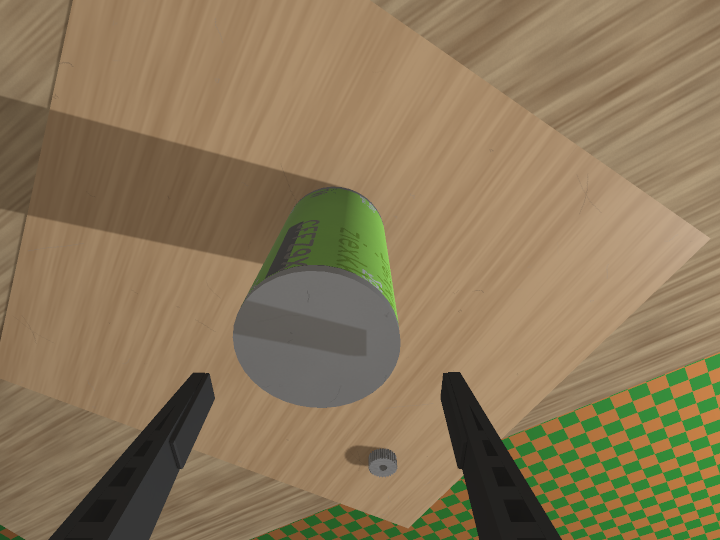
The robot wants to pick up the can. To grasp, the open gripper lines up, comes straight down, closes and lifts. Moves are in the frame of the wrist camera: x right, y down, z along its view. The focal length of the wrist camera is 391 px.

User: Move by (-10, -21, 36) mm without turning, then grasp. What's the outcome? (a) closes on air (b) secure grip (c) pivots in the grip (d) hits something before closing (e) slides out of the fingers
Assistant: b

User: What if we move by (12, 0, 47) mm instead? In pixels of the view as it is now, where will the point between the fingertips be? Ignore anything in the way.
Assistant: (359, 357)

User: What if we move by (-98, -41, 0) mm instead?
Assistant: (62, 276)

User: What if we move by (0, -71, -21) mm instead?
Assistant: (321, 182)

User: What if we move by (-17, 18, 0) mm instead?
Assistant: (279, 434)
